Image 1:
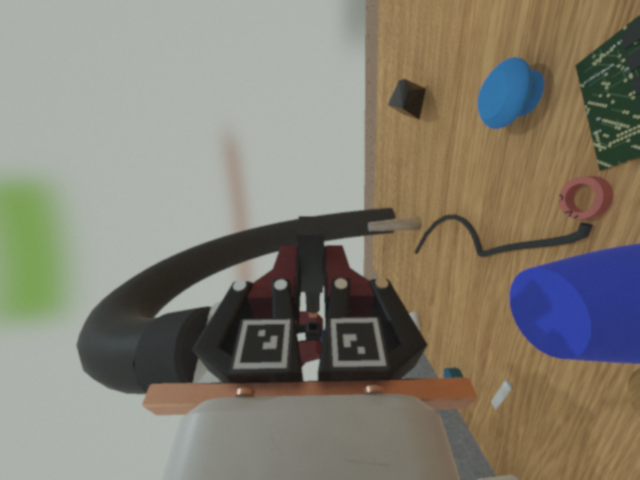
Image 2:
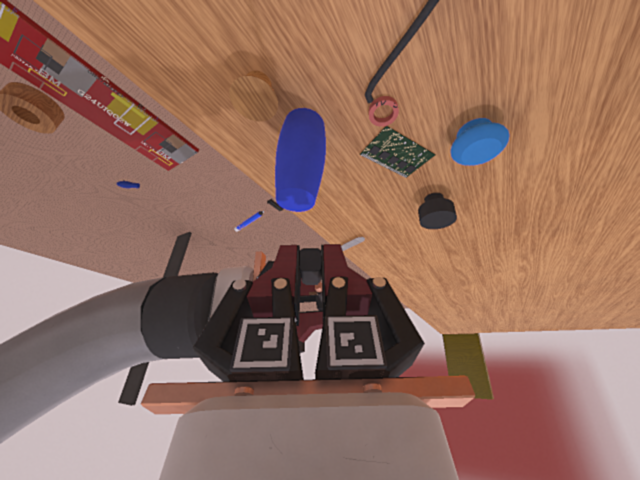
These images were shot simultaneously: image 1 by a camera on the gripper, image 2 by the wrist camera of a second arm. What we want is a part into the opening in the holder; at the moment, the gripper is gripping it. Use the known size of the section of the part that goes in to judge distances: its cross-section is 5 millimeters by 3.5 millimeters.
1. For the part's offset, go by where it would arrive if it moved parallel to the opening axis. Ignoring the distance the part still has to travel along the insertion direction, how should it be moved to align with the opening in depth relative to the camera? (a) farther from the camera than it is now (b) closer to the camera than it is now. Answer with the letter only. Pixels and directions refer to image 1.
b
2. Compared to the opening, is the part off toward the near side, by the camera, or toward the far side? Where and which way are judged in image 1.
Toward the far side, 3 mm.
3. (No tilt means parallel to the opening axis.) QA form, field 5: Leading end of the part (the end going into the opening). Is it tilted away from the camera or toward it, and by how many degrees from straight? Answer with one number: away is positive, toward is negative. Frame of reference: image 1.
-6°
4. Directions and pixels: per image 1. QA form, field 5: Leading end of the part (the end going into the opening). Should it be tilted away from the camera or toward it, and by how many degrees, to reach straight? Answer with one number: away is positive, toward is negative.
6°
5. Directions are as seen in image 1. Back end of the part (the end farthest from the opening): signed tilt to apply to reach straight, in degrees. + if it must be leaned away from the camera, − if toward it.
-6°
